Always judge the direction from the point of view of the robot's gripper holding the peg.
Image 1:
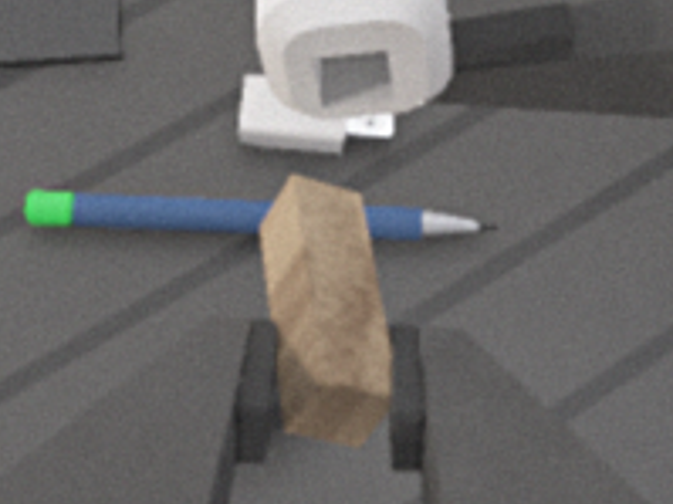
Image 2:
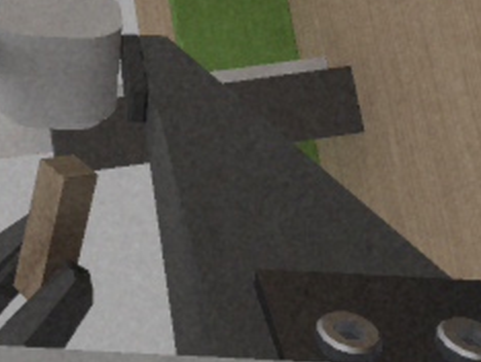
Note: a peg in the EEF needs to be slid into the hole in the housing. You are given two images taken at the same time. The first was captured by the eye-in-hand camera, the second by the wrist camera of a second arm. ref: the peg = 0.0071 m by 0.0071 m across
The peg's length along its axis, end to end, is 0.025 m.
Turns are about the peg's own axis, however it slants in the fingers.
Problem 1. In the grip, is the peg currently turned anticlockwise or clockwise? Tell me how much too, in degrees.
25° clockwise
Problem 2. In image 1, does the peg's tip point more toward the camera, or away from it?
away
